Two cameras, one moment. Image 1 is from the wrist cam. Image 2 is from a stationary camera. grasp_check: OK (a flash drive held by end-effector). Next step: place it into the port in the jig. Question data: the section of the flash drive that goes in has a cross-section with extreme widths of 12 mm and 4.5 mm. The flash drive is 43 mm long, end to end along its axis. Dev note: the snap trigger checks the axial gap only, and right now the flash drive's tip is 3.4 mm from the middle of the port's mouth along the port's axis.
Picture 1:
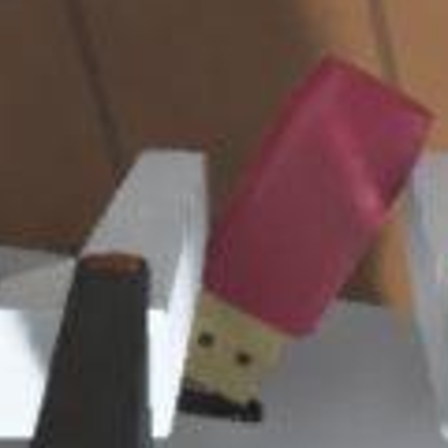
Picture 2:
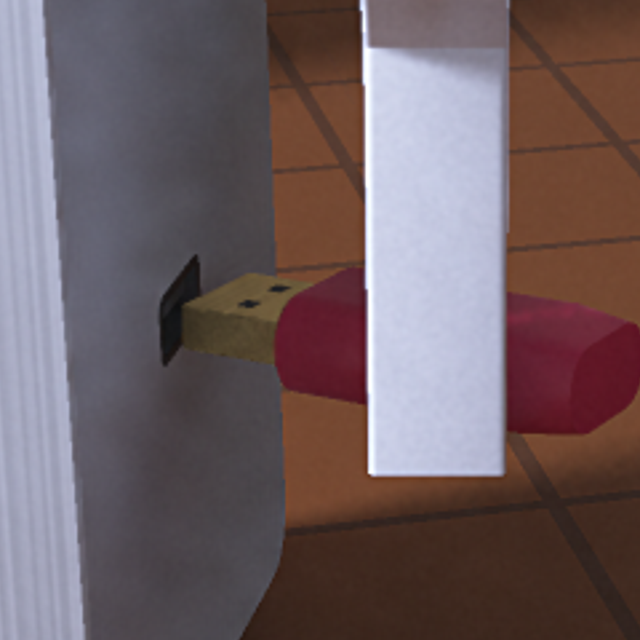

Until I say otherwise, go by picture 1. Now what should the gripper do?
Tilt the flash drive's rear end 19.4° to the left, pivoting on its leading end. Roll it 2.5° anticlockwise, as seen from its rear end. Move the flash drive 0.9 mm to the right. Then push it straight in.

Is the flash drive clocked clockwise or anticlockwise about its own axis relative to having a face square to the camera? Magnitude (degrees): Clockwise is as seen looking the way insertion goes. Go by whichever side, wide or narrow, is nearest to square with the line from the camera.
Anticlockwise, 9.3°

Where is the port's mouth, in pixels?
(206, 404)

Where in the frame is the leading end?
(203, 378)

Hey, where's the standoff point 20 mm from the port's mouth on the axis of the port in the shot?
(233, 257)

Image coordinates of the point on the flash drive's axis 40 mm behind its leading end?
(365, 111)

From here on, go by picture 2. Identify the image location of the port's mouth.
(180, 309)

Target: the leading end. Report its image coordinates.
(216, 310)

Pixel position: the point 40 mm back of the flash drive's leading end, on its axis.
(575, 372)

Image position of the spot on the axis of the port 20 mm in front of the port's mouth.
(380, 320)

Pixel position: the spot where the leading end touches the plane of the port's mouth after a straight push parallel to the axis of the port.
(182, 308)

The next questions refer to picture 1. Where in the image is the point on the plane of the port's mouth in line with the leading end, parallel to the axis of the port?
(199, 402)

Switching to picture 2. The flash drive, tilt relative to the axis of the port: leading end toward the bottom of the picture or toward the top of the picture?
Up

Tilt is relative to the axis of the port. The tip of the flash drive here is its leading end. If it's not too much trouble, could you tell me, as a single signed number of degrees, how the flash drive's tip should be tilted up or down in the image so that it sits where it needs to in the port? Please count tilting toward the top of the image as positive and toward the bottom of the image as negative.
-5.6°
